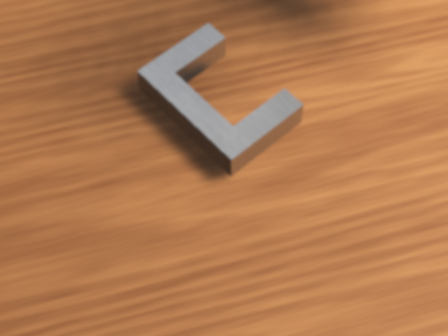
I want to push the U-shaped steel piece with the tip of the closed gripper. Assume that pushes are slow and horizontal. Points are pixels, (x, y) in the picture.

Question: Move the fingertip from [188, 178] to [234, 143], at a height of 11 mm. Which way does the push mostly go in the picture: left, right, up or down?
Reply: right

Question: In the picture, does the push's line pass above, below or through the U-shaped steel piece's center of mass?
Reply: Below it

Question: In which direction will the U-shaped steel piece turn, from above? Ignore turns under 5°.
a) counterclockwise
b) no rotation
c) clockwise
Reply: a
